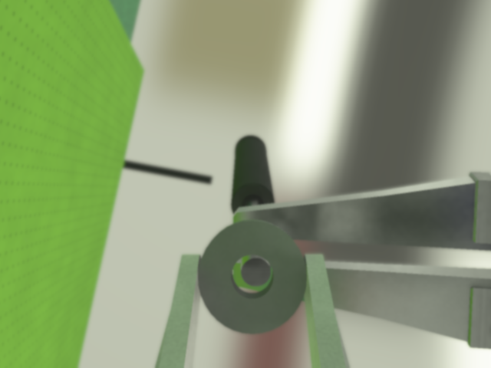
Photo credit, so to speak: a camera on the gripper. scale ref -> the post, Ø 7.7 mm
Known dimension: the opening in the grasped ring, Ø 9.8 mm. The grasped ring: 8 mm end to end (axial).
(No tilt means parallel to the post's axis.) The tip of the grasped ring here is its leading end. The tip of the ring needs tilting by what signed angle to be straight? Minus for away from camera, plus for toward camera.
+17°
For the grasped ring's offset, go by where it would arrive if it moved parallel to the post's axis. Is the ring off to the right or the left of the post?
It's off to the left.
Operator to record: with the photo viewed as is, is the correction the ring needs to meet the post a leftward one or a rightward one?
Rightward
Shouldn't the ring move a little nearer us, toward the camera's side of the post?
No
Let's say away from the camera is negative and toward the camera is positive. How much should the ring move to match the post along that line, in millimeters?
-2.9 mm
